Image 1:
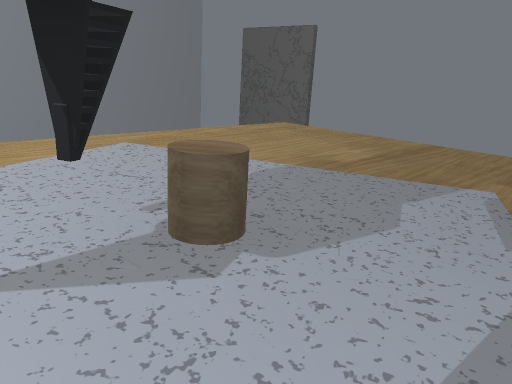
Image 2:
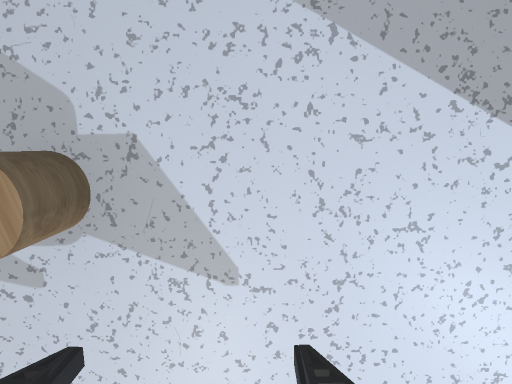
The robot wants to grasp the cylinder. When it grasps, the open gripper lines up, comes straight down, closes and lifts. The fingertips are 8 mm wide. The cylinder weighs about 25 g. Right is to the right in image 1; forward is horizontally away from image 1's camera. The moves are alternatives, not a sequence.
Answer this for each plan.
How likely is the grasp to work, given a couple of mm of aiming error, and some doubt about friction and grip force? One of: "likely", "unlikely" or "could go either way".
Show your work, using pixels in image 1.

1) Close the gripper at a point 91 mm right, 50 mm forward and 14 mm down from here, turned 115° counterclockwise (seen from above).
Open fingertips: (155, 189) and (315, 194)
Their height above the table: 17 mm
Way in: clear.
The fingers overlap it by 23 mm from their tips.
Width at the pads: 32 mm
Once gripped, the pads press on it about 20° from head-on.
Weight: about 25 g
Center of mass: (207, 189), 9 mm horizontally from the middle of where it's gripped
The pads can hold that.
Answer: likely

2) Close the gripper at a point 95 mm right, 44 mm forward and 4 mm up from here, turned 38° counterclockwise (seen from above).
Open fingertips: (228, 143) and (274, 179)
Their height above the table: 35 mm
Way in: clear.
The fingers overlap it by 5 mm from their tips.
They meet a corner or a slope.
That's too steep for friction to hold.
Answer: unlikely

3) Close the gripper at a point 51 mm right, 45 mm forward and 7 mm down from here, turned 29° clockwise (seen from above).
Open fingertips: (63, 187) and (220, 168)
Their height above the table: 23 mm
Way in: clear.
The fingers overlap it by 17 mm from their tips.
They only catch its edge, so the first finger pushes it aside.
Answer: unlikely
